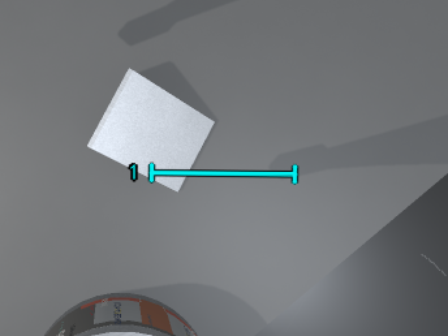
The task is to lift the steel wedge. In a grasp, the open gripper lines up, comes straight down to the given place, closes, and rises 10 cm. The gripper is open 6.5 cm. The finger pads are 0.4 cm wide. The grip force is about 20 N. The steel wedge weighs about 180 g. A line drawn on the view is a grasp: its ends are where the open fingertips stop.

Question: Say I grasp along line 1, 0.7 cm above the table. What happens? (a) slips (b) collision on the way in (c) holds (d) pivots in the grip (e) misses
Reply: b
